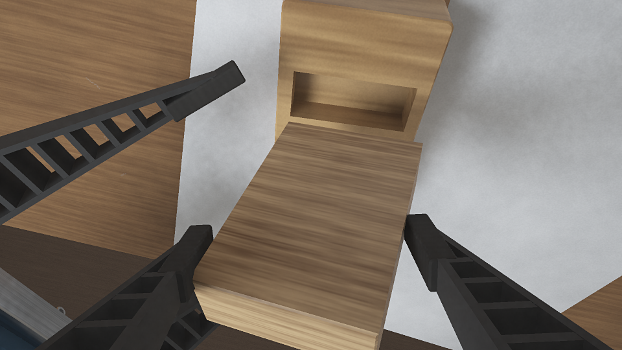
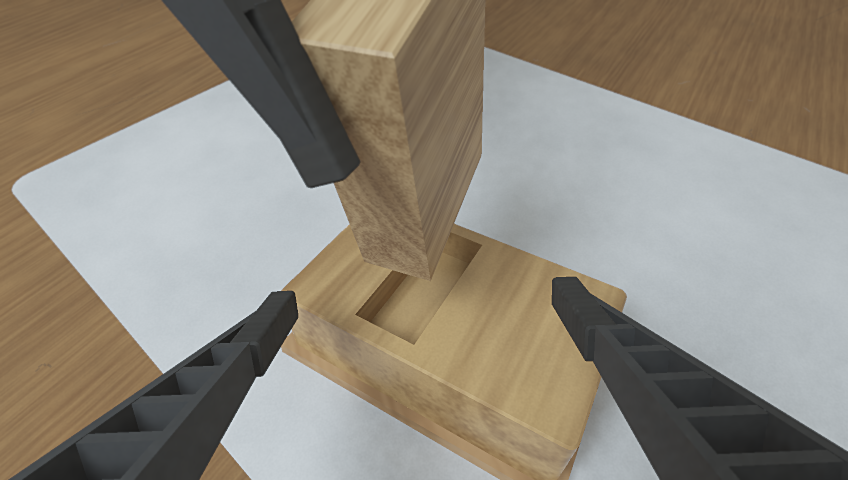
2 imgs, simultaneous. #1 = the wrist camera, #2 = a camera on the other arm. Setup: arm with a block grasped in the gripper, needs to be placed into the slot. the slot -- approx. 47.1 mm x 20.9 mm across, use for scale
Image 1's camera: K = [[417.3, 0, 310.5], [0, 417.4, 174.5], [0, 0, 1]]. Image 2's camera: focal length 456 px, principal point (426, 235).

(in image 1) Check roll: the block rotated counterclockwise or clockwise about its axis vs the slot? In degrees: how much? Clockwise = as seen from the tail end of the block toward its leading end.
9° counterclockwise
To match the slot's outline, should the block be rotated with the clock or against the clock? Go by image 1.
with
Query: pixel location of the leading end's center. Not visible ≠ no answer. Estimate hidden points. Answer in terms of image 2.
(427, 206)
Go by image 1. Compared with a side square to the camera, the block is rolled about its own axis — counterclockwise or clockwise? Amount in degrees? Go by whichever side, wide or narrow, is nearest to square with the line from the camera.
16° counterclockwise
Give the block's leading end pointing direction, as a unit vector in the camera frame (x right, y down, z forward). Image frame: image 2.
[0.08, 0.55, 0.83]
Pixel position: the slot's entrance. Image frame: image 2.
(423, 277)
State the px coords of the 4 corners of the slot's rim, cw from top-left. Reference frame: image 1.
(293, 71), (417, 88), (403, 131), (290, 116)
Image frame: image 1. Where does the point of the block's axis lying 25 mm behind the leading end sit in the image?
(331, 204)
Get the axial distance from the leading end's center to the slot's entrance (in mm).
29.8
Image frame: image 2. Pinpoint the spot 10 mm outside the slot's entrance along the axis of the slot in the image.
(423, 256)
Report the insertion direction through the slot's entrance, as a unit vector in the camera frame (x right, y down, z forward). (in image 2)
[-0.02, 0.72, 0.70]
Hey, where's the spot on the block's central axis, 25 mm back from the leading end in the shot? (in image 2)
(418, 143)
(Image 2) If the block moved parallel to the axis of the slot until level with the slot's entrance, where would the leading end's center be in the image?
(425, 274)
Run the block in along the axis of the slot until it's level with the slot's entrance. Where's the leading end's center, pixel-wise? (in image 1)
(354, 103)
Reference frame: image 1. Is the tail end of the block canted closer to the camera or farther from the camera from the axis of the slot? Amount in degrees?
1° closer
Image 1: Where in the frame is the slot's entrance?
(351, 102)
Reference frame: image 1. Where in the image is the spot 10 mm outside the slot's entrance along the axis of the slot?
(350, 118)
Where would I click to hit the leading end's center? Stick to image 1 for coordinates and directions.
(352, 153)
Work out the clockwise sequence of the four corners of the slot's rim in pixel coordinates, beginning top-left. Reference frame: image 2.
(430, 224), (482, 244), (414, 344), (355, 314)
